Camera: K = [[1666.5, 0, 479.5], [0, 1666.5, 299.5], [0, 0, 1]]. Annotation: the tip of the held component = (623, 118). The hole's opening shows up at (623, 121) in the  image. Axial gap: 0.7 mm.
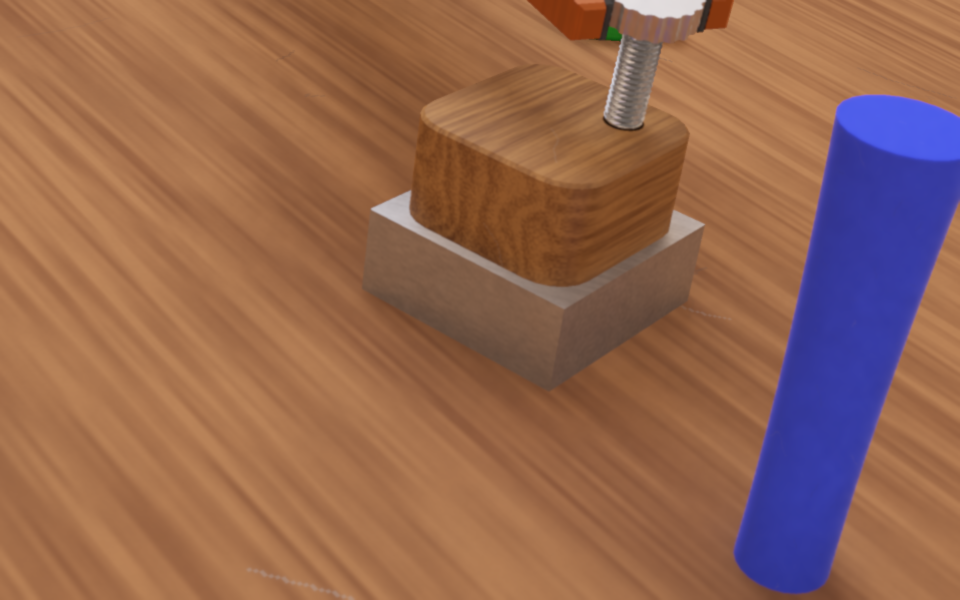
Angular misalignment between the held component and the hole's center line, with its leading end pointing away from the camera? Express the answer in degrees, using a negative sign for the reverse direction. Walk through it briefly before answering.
If it were straight, the held component would be seen about 65° from end-on
It's seen about 57° from end-on
Its back end leans 65 - 57 = 8° nearer to the camera, so its leading end points further from the camera
Answer: 8

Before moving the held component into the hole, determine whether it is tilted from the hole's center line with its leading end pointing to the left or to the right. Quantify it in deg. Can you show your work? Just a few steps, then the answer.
Leading end at (623, 118)
20 mm back along its center line: (644, 31)
If it were straight, that would be at (641, 24)
The difference has a component of 4.2 px to the right
At about 5.27 px/mm, that's 4.2 / 5.27 = 0.8 mm
Its back end leans asin(0.8 / 20) = 2° that way, so its leading end points to the left
Answer: 2 degrees left

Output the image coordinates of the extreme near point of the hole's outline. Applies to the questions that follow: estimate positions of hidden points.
(621, 130)

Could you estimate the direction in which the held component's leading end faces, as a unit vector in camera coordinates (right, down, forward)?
[-0.14, 0.75, 0.65]

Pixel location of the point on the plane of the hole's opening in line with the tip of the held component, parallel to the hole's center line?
(623, 121)
